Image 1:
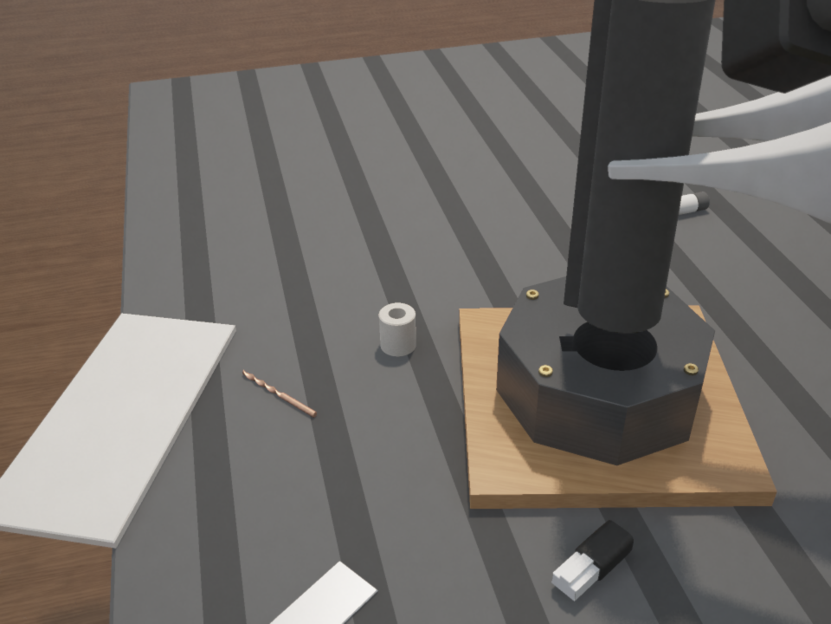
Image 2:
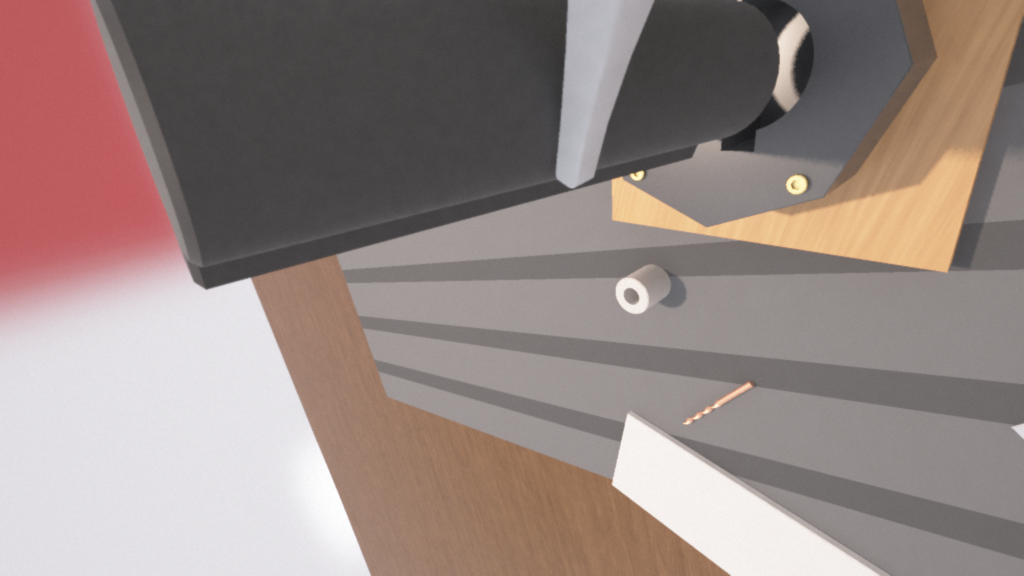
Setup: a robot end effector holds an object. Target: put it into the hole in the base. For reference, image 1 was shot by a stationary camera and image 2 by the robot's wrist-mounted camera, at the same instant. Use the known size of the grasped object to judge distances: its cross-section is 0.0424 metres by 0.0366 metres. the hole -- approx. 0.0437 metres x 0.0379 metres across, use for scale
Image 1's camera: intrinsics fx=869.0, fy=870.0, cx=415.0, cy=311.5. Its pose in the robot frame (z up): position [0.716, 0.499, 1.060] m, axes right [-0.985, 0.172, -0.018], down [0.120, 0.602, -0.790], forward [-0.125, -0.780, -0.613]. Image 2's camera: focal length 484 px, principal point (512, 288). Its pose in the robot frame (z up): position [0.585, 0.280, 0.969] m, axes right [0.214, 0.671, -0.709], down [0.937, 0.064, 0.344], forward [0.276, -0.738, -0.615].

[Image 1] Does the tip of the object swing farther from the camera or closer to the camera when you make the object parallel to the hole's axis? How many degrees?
6° farther

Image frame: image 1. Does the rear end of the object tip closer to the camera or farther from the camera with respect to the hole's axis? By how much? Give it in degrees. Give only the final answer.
6° farther

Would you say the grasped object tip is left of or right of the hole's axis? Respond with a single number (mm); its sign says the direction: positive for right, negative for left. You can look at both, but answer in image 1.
-0.4

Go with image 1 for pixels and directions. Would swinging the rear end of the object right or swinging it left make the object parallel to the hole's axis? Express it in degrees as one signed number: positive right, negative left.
1

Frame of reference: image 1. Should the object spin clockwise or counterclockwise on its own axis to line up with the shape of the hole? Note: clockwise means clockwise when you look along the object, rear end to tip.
counterclockwise

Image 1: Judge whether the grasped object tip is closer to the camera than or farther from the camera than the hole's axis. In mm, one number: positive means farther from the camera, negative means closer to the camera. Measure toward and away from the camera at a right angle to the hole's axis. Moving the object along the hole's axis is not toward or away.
1.1

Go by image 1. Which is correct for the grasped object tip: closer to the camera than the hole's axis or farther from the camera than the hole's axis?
farther
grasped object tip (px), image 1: (618, 312)
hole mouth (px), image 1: (614, 343)
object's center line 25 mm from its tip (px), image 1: (625, 263)
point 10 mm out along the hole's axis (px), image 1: (617, 326)
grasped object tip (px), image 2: (716, 73)
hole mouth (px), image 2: (744, 68)
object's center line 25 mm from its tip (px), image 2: (663, 79)
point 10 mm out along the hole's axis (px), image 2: (730, 70)
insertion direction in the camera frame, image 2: [0.71, -0.34, 0.62]
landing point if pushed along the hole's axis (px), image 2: (740, 69)
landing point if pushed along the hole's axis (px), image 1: (614, 341)
